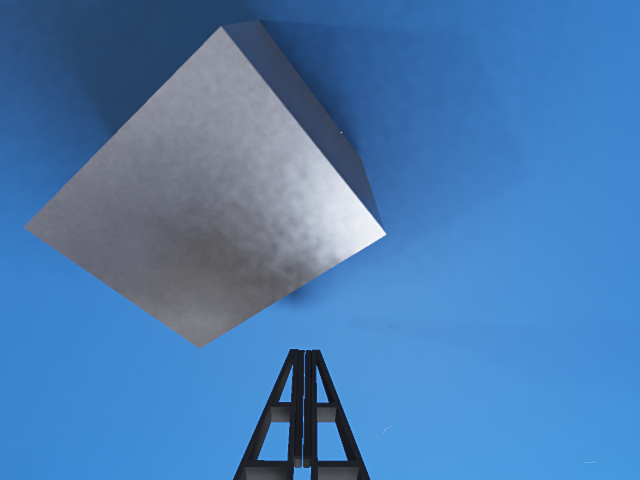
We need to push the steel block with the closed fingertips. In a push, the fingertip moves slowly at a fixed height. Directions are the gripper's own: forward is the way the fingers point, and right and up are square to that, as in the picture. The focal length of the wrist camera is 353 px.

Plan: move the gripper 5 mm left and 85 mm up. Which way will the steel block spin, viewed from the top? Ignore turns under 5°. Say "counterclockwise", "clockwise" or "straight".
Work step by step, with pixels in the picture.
The push goes from (304, 354) to (291, 123).
In the picture, it goes mostly up.
The center of mass is at (228, 186). Projected to the push's height, it's at (230, 182).
The push's line passes right of the center of mass.
Pushing up, right of the center of mass, turns it counterclockwise.
Answer: counterclockwise
